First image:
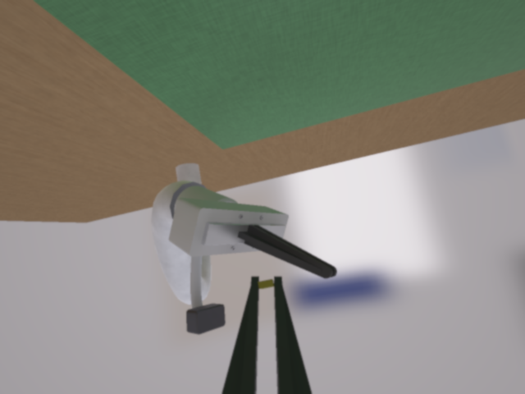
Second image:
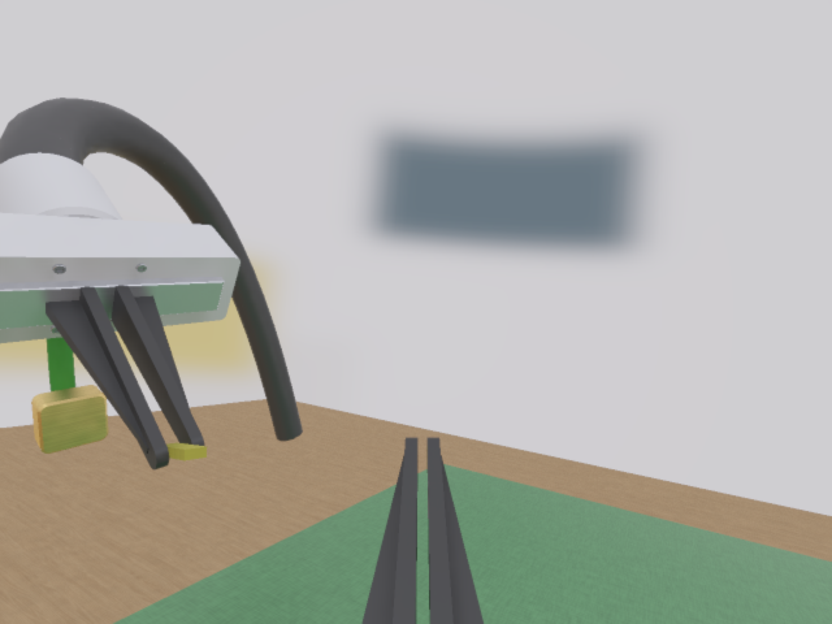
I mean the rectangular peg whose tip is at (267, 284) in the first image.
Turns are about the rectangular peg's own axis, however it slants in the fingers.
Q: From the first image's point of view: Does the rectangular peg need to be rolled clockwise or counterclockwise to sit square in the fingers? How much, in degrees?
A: Clockwise, 11°
